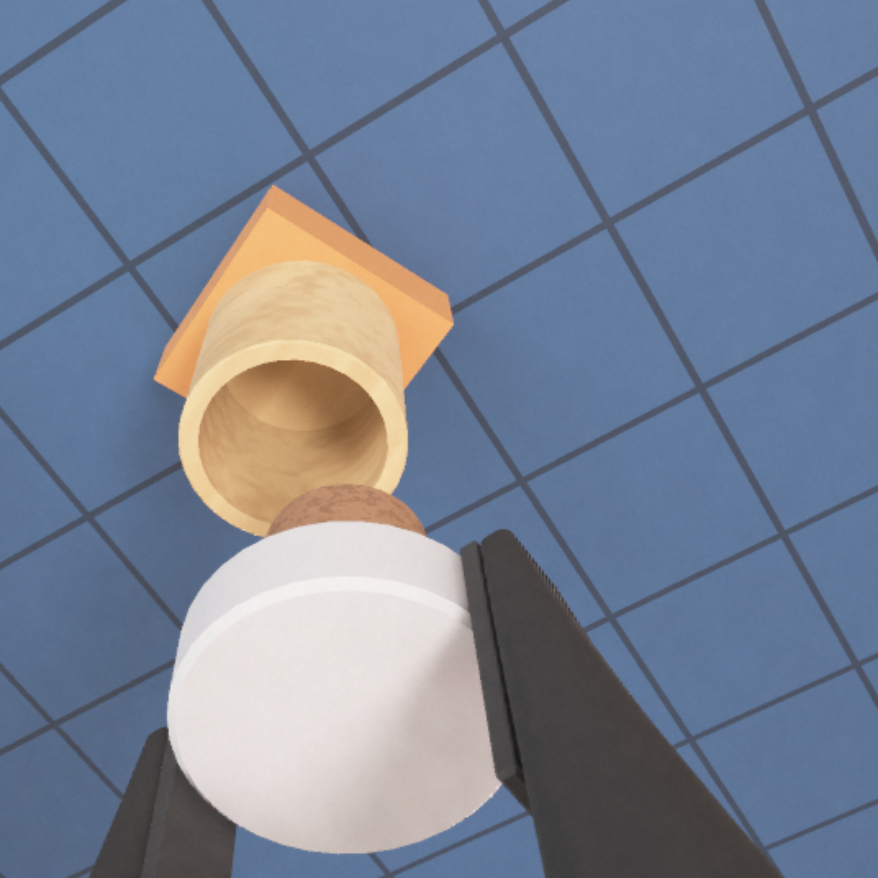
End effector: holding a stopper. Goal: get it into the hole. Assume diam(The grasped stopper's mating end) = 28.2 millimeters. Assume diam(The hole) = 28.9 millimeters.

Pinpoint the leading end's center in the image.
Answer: [346, 554]

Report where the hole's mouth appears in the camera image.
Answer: [293, 445]

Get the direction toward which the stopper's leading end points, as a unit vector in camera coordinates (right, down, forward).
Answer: [-0.01, -0.41, 0.91]

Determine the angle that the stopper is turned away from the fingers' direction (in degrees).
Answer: 0°

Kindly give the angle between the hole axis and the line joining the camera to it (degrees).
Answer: 29°

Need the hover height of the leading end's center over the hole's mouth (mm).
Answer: 23.0 mm

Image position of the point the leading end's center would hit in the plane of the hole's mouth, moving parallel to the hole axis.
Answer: [347, 466]

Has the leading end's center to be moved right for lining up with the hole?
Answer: no

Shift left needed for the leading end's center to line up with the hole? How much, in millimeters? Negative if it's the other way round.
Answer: 8.4

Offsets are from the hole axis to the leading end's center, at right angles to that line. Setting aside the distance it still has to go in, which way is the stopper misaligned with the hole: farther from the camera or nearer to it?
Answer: Farther

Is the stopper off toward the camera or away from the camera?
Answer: away from the camera
